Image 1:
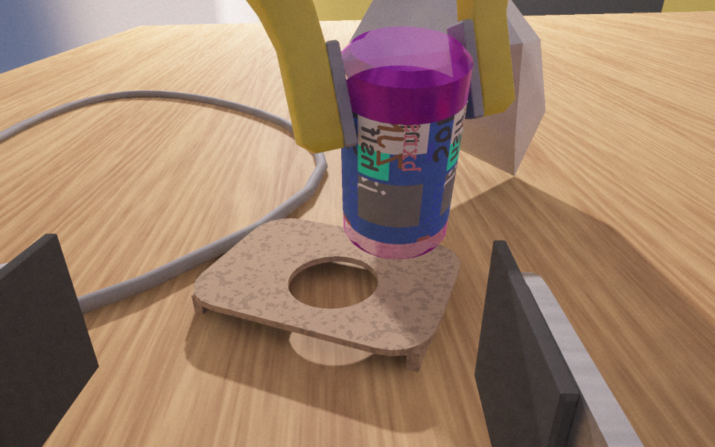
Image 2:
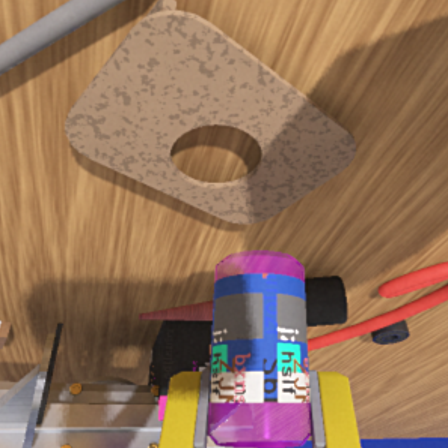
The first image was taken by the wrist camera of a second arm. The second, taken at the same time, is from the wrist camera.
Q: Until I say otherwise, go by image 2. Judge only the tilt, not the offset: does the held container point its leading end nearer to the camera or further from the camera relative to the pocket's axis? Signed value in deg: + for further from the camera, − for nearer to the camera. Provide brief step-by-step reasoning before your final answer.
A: If it were straight, the held container would be seen about 60° from end-on
It's seen about 73° from end-on
Its back end leans 73 - 60 = 13° further from the camera, so its leading end points nearer to the camera
=> -13

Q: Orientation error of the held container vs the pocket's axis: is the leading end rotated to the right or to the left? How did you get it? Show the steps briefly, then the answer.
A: Leading end at (259, 261)
30 mm back along its center line: (259, 381)
If it were straight, that would be at (268, 376)
The difference has a component of 8.6 px to the left
At about 4.26 px/mm, that's 8.6 / 4.26 = 2.0 mm
Its back end leans asin(2.0 / 30) = 4° that way, so its leading end points to the right
=> right

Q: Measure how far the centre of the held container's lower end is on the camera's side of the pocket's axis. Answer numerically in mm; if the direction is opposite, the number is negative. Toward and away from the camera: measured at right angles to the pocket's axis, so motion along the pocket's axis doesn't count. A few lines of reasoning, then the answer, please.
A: Image 2: leading end at (259, 261), pocket at (216, 158)
Image 1: leading end at (394, 228), pocket at (333, 280)
Let g be the gap along the axis, d the offset away from image 2's camera, and s the offset to the right in image 2
s ≈ 10.2 mm
In image 2 it looks 28.2 mm out along the axis: 0.73 g + 0.69 d - 0.04 s = 28.2
In image 1 it looks 11.2 mm out along the axis: 0.82 g - 0.55 d + 0.17 s = 11.2
Solving: g = 23.0 mm, d = 17.1 mm
=> -17.1

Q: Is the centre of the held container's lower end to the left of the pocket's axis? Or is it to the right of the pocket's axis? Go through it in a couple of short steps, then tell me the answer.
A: Leading end at (259, 261), pocket at (216, 158)
Gap along the axis ≈ 23.0 mm
Pushed straight in, it lands at (254, 195)
Its miss has a component of 35.3 px to the right
Scale that way ≈ 3.46 px/mm
Offset = 35.3 / 3.46 = 10.2 mm
=> right
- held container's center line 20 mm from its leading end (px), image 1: (398, 157)
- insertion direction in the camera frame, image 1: [0.02, 0.88, 0.47]
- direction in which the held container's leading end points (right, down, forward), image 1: [0.00, 0.75, 0.66]
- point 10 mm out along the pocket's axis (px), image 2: (217, 186)
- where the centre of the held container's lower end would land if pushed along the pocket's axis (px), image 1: (392, 307)
